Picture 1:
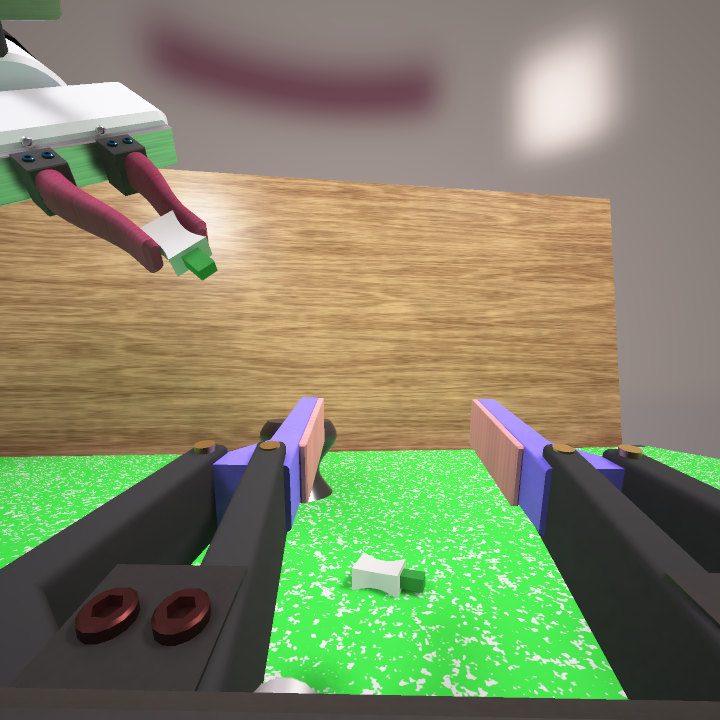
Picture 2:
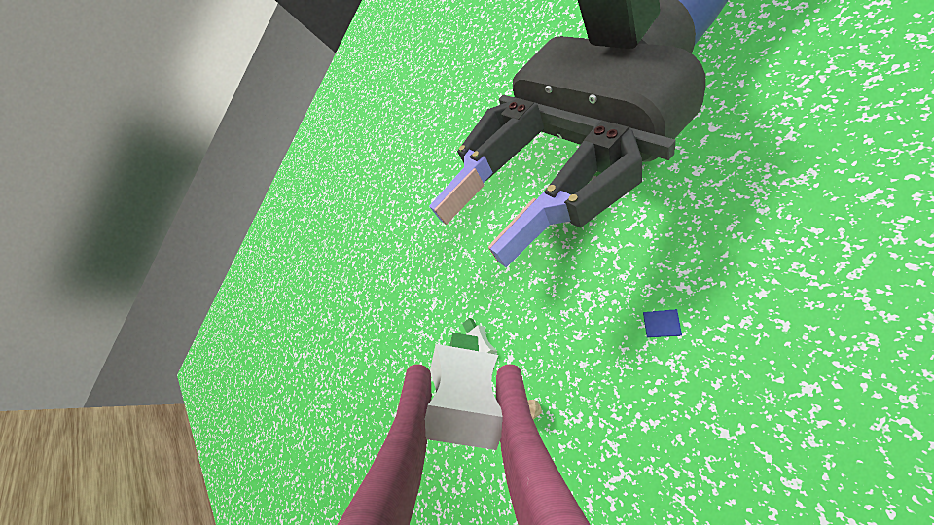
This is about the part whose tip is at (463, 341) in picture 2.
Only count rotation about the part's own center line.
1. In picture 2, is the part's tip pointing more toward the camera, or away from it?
away

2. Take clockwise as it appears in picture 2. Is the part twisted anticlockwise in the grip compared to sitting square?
no
